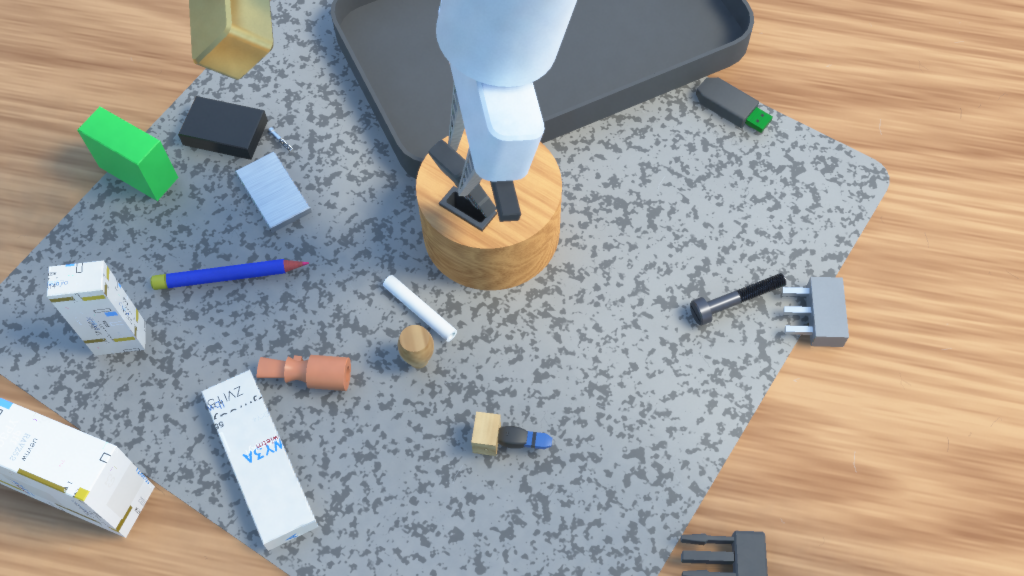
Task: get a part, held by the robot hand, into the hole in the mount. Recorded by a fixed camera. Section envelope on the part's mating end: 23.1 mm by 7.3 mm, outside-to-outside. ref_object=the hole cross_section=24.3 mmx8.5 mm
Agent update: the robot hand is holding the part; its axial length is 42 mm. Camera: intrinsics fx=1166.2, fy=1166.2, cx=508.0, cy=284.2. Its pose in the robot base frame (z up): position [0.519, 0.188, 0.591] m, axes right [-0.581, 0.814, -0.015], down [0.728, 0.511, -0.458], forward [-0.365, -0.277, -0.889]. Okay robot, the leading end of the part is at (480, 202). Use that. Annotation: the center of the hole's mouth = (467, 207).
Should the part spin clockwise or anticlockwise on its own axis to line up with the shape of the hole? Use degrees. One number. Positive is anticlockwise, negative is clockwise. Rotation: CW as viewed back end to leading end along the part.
15.5

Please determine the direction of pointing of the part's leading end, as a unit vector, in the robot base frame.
[-0.16, 0.32, -0.94]

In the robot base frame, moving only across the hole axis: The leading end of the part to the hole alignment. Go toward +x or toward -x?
-x

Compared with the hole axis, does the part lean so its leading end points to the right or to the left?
right

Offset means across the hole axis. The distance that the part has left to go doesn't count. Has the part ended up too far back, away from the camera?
No

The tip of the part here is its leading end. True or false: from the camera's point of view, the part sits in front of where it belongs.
True

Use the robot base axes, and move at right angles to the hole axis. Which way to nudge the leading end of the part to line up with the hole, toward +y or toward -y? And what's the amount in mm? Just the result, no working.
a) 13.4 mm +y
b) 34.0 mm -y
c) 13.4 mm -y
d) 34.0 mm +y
c

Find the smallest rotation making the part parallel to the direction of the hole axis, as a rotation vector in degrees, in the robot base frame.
[-19, -9, 0]

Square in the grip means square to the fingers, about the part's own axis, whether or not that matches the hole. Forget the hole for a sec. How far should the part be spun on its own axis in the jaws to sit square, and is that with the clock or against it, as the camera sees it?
28.3 degrees with the clock

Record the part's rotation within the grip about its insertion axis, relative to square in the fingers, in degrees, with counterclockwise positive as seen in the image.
+28.3°

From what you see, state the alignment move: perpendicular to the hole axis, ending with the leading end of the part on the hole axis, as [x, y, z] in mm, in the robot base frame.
[-4.7, -13.4, 0.0]

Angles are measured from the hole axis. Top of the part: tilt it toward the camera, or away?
Toward

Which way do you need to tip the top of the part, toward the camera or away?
toward

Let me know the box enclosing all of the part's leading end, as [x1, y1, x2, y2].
[464, 188, 497, 218]

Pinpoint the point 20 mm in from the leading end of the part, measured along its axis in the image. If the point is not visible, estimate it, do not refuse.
(465, 182)

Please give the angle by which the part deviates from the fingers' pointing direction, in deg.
33.4

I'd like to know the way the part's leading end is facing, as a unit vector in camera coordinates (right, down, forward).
[0.36, 0.47, 0.80]

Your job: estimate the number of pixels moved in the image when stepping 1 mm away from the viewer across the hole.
1.6

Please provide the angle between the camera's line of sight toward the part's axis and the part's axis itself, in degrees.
40.7

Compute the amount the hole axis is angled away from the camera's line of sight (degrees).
31.2

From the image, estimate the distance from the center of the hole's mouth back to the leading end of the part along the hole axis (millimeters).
23.3

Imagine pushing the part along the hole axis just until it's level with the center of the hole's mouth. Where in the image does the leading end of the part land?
(482, 225)
